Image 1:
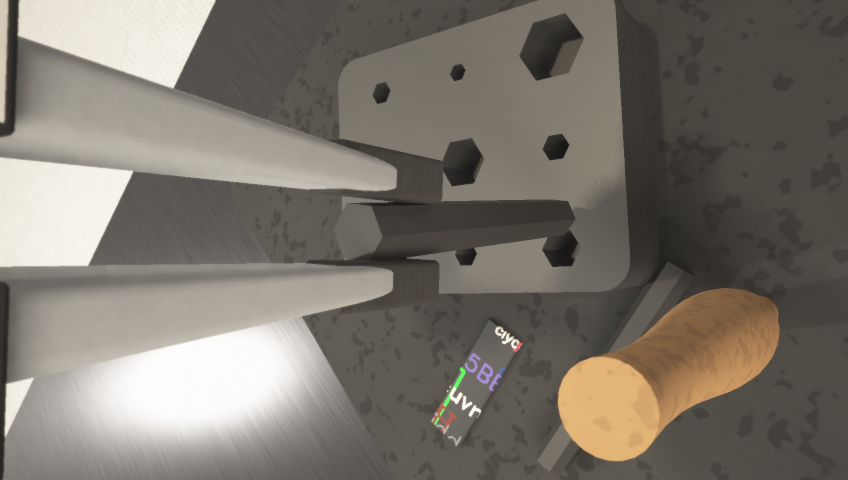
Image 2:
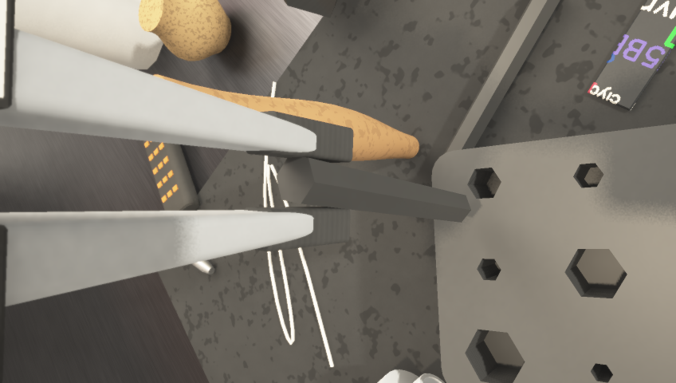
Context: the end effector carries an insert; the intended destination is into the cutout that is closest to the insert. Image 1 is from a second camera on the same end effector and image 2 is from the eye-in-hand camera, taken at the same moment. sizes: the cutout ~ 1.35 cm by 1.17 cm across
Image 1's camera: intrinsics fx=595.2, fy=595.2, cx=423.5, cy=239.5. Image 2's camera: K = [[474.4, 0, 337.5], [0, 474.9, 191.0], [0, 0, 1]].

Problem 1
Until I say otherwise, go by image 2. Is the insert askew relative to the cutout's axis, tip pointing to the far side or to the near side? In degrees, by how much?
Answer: 0°

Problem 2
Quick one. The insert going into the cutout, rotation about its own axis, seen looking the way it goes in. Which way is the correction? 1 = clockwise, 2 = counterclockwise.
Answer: 2

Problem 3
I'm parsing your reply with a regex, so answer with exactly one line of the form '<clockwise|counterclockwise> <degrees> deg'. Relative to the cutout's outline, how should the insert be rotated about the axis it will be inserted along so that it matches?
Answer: counterclockwise 11 deg

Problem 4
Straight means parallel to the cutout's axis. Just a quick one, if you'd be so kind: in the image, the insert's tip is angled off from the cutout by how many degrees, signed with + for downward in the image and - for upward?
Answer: +5°

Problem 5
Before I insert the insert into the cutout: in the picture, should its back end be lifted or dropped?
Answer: Dropped

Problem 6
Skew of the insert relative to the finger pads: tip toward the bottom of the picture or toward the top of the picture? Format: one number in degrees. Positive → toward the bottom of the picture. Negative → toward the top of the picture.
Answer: 5

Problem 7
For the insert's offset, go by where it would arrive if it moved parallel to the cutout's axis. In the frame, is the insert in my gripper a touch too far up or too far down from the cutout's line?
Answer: down

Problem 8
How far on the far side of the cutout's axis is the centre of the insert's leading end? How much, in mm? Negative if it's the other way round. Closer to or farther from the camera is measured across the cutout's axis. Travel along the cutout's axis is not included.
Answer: 5

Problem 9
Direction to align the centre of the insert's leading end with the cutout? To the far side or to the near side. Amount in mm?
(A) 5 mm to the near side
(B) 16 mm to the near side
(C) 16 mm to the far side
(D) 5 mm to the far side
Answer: A
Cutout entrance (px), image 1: (561, 248)
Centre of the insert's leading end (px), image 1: (557, 216)
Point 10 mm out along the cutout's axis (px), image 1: (548, 248)
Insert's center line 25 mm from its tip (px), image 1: (519, 219)
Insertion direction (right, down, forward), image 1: [0.58, 0.02, 0.81]
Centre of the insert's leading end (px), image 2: (456, 207)
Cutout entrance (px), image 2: (483, 183)
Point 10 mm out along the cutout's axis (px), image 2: (474, 182)
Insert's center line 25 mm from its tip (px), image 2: (425, 202)
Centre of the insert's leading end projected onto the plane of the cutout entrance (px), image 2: (471, 207)
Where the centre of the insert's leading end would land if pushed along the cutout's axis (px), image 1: (576, 219)

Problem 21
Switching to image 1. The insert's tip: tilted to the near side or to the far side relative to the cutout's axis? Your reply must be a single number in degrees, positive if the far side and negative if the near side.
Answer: 0
